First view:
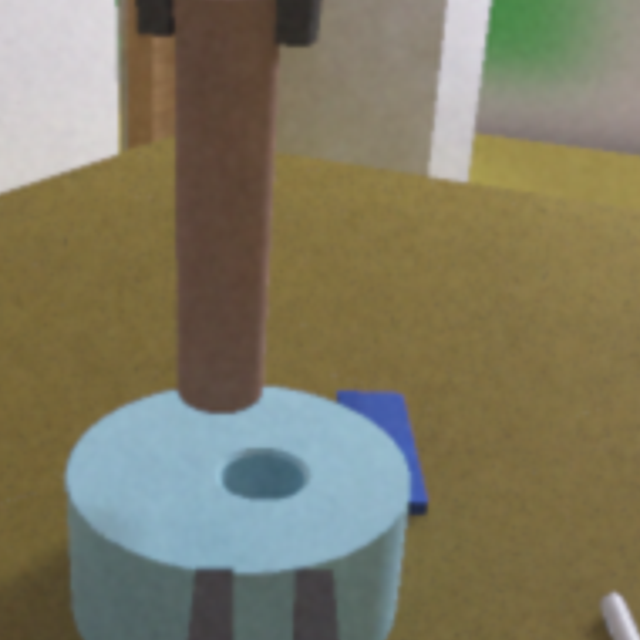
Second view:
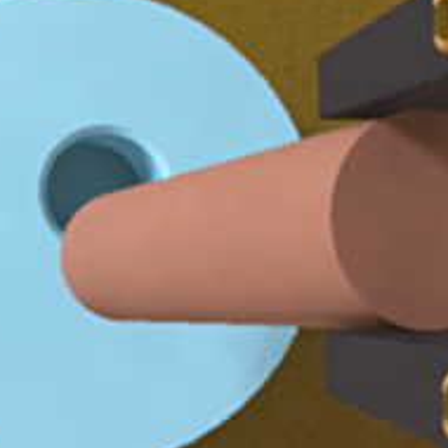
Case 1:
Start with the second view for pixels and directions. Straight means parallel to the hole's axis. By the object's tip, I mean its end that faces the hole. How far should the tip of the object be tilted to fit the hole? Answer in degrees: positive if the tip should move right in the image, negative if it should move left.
+7°

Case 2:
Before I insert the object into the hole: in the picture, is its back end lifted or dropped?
Lifted

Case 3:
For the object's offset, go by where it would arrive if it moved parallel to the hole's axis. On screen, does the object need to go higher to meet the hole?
Yes

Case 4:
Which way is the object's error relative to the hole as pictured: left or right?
Left

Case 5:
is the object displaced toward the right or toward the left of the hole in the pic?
toward the left
